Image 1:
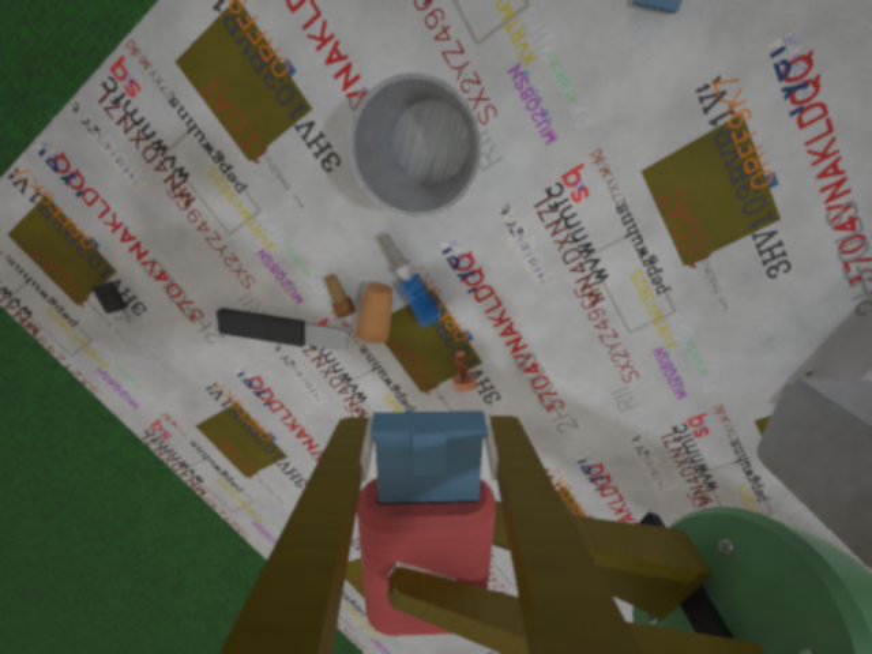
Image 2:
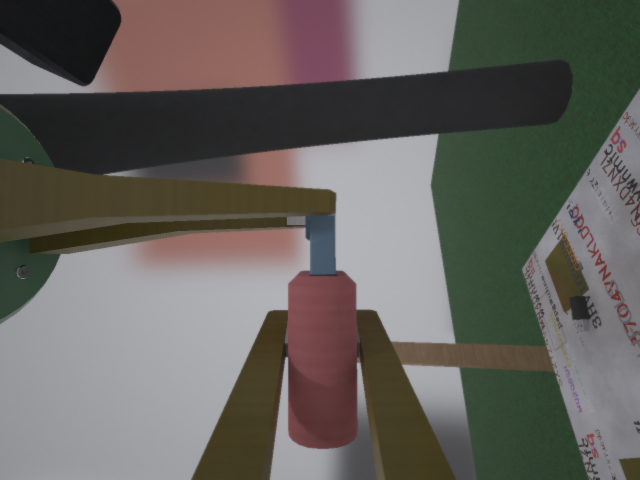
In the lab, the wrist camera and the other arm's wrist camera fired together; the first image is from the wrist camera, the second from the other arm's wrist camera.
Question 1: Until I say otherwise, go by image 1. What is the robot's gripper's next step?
It's lined up and straight, so push it straight in.
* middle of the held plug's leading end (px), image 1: (428, 491)
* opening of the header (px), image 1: (427, 492)
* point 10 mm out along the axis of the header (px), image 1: (427, 460)
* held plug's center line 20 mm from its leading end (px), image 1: (429, 425)
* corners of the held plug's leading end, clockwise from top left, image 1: (380, 482), (475, 480), (479, 501), (378, 503)
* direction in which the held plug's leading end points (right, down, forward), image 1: [-0.01, 0.91, 0.42]
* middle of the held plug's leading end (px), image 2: (322, 272)
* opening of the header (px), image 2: (323, 272)
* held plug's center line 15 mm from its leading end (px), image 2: (322, 221)
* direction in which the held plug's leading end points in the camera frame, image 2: [0.01, 1.00, -0.04]
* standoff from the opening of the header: 0.2 mm
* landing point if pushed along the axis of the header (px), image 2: (322, 272)
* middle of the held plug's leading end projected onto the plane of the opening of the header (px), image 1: (428, 492)
